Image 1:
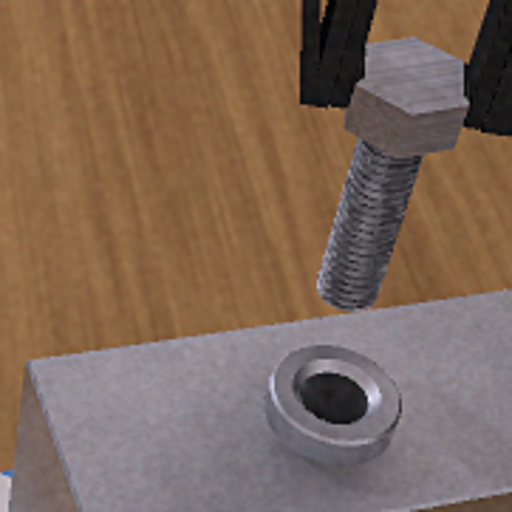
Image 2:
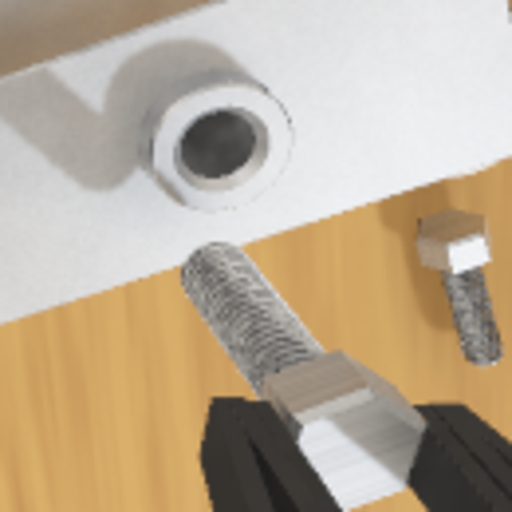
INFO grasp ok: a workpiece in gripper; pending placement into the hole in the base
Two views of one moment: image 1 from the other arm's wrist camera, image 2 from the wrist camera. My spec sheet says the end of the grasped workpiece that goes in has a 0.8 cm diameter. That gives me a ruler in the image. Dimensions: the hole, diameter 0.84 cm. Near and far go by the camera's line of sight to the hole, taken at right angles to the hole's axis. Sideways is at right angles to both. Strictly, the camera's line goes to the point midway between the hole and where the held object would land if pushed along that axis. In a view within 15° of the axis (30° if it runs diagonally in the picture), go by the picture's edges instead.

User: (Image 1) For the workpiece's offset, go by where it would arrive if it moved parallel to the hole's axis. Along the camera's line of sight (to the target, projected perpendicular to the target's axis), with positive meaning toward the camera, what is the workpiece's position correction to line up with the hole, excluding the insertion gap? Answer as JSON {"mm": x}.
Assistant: {"mm": 12.7}
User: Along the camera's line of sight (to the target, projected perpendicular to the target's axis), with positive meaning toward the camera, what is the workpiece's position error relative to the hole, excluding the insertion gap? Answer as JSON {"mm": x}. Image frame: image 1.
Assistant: {"mm": -12.7}
